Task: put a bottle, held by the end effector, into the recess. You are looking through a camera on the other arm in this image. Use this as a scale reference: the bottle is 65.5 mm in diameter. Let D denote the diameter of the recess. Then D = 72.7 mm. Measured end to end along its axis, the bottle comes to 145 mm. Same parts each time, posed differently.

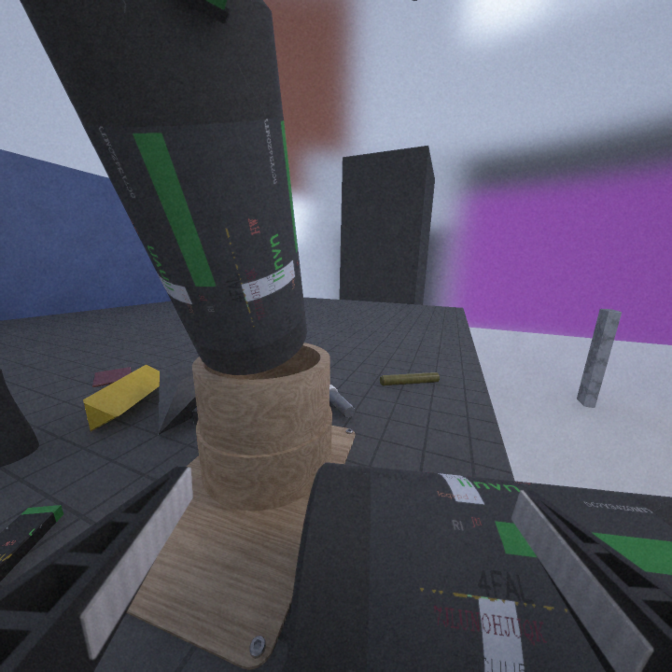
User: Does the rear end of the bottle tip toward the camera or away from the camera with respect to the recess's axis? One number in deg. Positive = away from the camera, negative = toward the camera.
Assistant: -27

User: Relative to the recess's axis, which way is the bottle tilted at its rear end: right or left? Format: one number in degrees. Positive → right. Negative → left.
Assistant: -9

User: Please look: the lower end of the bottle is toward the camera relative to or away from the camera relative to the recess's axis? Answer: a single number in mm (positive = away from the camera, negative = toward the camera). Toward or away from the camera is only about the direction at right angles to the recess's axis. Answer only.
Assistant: -3.8

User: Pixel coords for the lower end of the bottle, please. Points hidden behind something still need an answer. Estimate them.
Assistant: (254, 336)

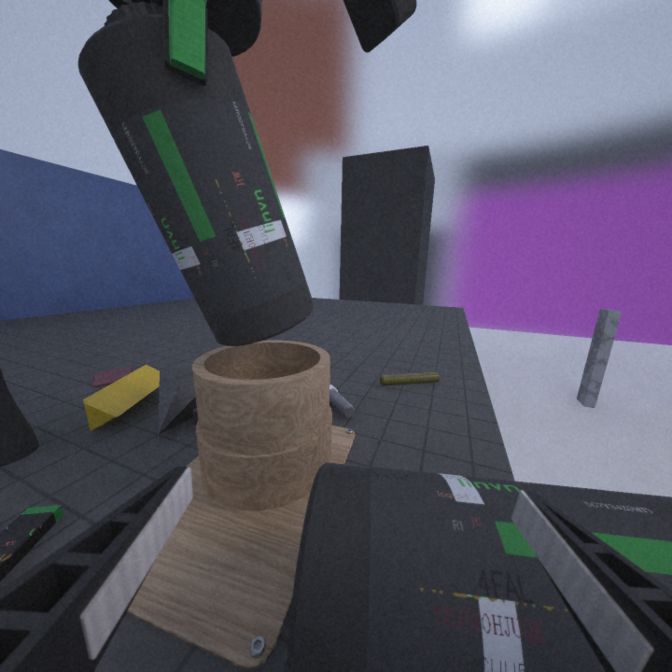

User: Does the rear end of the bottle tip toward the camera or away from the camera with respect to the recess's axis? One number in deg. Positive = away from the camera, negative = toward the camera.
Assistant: -5

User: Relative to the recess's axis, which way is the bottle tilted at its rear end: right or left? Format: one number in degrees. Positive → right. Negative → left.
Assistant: -19

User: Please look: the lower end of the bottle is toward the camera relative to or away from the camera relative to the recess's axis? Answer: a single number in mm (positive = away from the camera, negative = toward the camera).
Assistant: 5.2

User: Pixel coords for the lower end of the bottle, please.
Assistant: (267, 322)

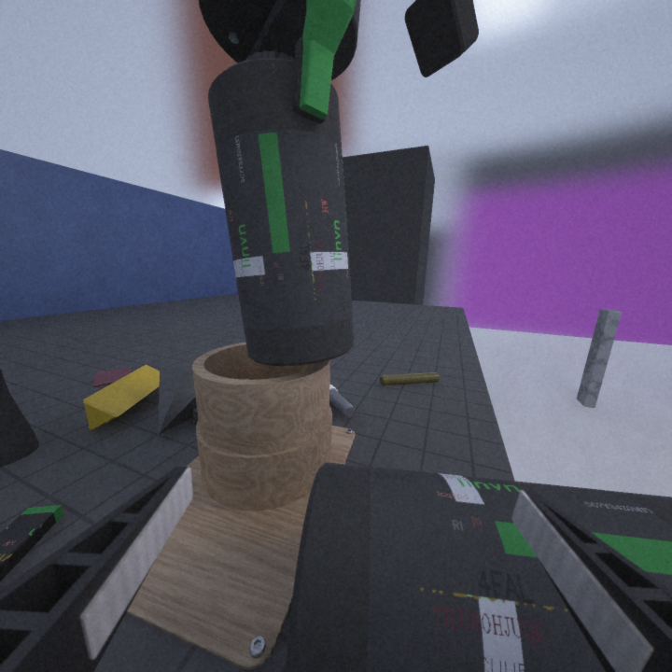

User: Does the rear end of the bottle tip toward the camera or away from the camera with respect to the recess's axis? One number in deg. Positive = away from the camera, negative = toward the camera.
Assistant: 3

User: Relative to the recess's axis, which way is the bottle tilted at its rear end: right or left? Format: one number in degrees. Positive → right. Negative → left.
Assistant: -5

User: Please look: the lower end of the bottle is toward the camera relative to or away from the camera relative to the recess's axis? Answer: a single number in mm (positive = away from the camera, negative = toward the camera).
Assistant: -10.4

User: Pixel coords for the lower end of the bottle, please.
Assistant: (302, 349)

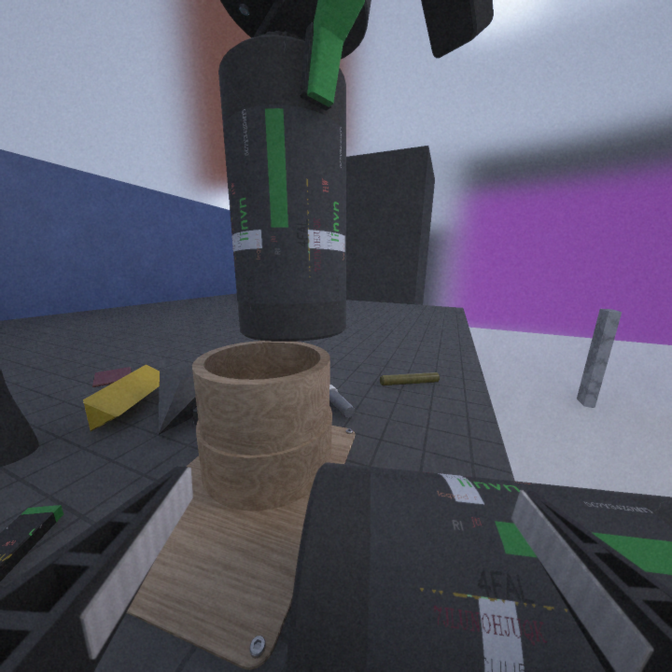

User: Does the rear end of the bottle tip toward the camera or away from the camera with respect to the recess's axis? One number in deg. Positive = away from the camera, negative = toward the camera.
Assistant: 3

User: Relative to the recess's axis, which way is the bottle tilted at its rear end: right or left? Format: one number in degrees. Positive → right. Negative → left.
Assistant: -1

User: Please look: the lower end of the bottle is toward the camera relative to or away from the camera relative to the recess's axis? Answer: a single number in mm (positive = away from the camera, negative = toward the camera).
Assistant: -5.0

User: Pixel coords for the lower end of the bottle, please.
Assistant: (294, 330)

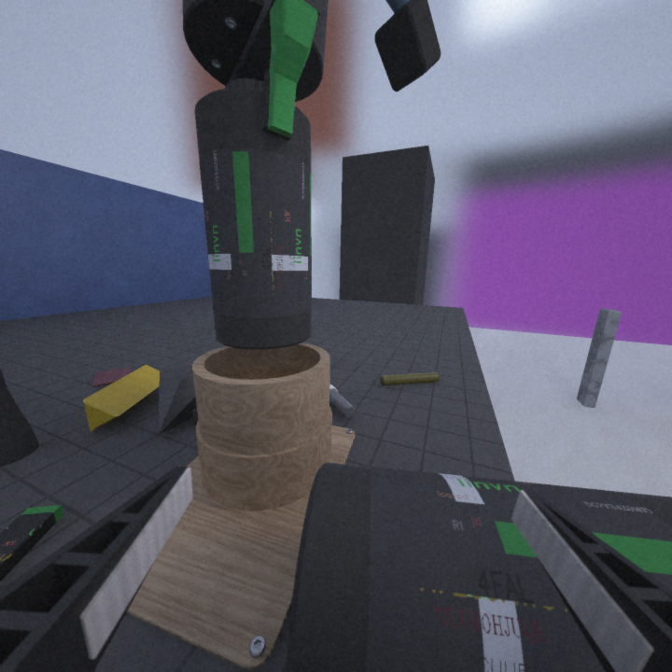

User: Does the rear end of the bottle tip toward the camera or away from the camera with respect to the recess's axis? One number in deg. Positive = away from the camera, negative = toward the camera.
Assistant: 0

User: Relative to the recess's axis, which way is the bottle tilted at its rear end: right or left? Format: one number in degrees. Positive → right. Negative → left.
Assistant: 0

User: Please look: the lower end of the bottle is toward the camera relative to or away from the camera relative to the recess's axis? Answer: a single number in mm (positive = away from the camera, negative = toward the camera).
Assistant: 19.9

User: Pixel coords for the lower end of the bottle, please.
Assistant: (265, 337)

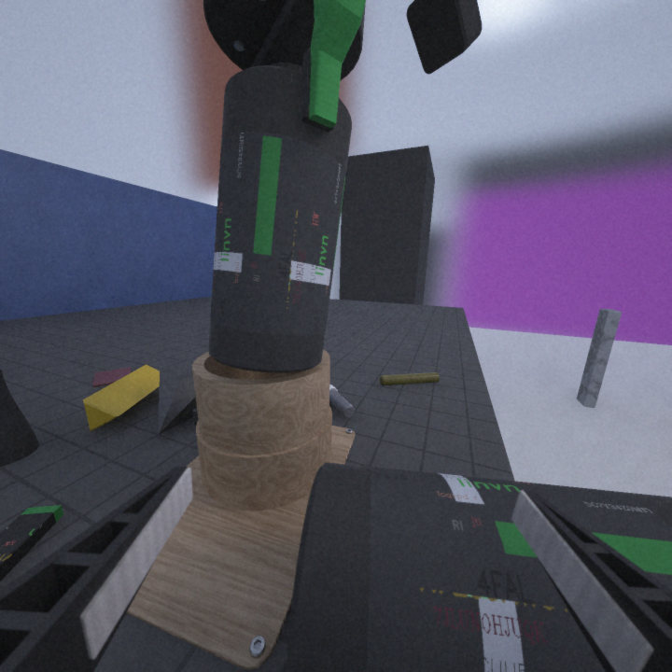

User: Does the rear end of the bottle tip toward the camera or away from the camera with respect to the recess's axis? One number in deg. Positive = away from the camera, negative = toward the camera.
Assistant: 3

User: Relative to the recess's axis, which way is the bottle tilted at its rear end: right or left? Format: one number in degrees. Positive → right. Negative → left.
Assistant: 8

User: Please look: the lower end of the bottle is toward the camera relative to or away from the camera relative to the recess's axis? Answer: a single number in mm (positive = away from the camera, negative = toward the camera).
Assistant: -13.2

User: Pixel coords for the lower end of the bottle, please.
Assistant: (267, 356)

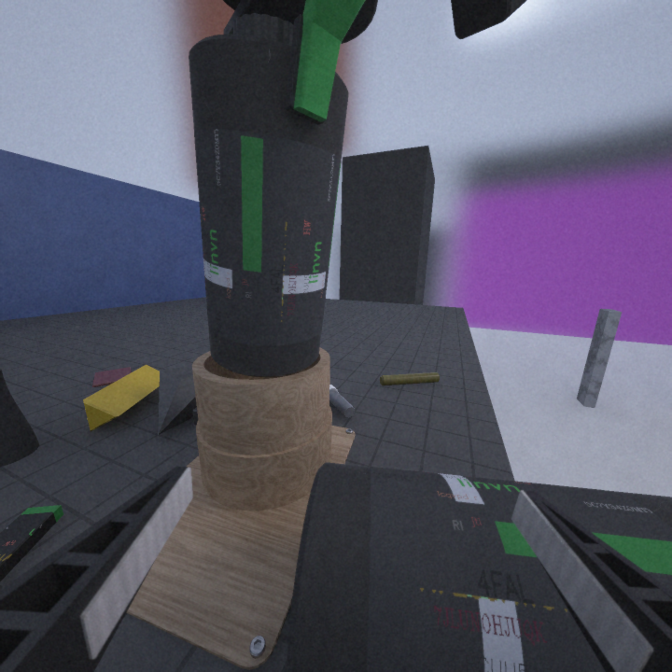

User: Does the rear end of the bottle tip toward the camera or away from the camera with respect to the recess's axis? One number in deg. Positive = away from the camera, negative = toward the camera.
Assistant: -11

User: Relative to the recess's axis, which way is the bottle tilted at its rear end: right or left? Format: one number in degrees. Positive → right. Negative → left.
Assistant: 3

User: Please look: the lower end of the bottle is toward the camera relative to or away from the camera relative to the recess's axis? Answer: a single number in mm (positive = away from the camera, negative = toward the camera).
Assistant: -5.1

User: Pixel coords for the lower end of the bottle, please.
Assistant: (267, 350)

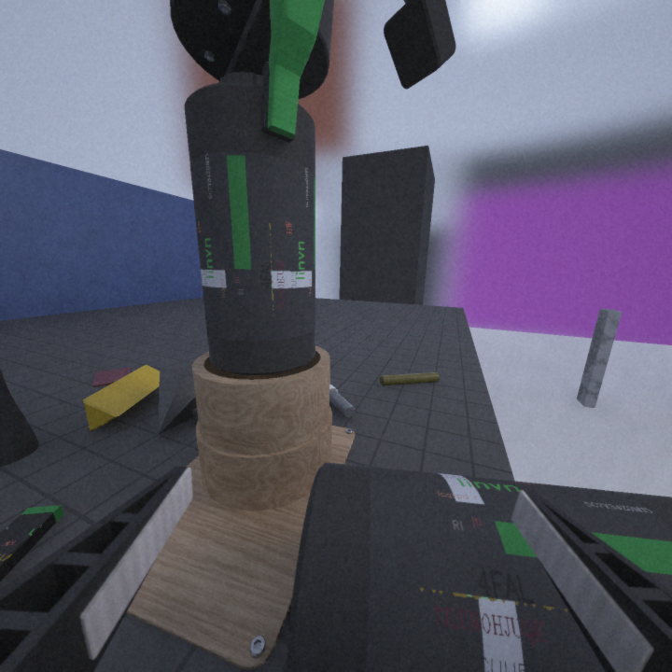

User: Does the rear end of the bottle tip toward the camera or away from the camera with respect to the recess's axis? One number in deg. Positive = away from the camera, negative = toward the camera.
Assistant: 0

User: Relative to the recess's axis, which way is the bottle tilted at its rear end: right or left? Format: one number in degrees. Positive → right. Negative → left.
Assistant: 0

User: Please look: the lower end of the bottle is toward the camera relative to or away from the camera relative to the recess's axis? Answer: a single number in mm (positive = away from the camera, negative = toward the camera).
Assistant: 0.0

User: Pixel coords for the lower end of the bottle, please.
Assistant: (265, 357)
